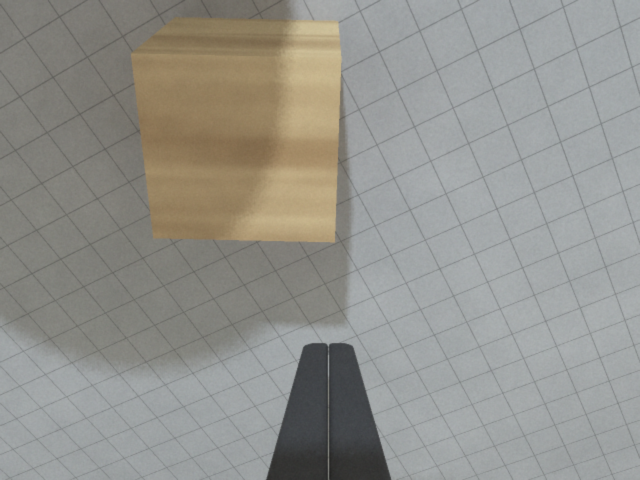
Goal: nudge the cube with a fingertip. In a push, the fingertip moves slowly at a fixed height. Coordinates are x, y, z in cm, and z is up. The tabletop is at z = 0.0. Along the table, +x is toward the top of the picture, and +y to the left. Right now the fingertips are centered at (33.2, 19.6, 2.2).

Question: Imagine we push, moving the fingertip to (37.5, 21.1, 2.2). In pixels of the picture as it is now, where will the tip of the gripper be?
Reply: (256, 179)

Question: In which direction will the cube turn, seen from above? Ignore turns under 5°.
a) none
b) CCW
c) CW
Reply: a

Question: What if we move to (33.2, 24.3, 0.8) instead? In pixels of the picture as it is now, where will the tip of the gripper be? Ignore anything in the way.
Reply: (144, 314)
